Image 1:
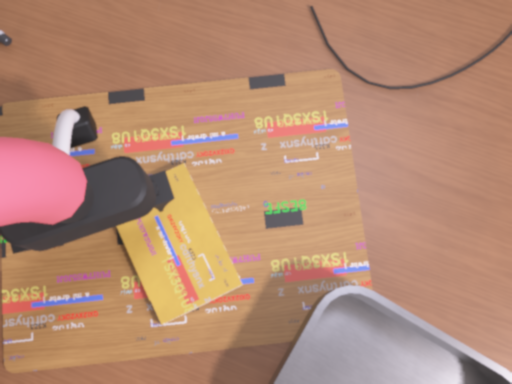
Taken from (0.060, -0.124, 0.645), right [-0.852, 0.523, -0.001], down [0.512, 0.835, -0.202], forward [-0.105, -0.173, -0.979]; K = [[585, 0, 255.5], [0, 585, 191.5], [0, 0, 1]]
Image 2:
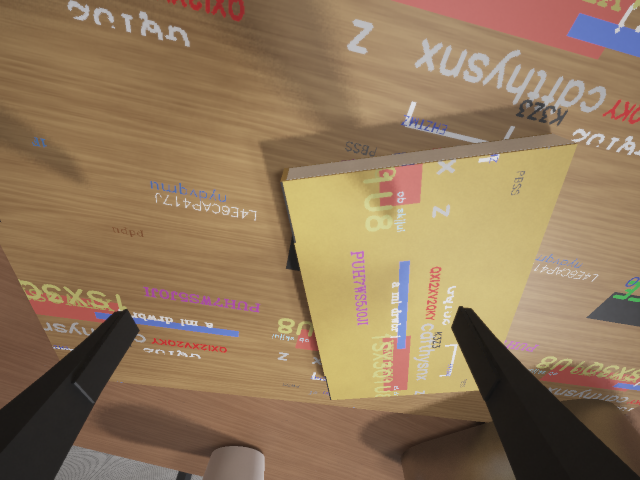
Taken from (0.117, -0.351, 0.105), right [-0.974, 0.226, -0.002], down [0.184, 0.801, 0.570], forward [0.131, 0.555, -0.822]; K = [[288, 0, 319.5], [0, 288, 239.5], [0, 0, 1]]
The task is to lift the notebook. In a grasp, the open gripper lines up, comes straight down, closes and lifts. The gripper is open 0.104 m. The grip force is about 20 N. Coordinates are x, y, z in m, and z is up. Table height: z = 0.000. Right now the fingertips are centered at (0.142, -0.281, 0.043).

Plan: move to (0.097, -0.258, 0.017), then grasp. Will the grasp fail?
Yes

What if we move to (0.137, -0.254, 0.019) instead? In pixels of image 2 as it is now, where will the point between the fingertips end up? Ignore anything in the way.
(327, 313)

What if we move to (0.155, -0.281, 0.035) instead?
(259, 306)

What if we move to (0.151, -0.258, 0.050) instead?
(284, 379)

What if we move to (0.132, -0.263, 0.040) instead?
(335, 339)
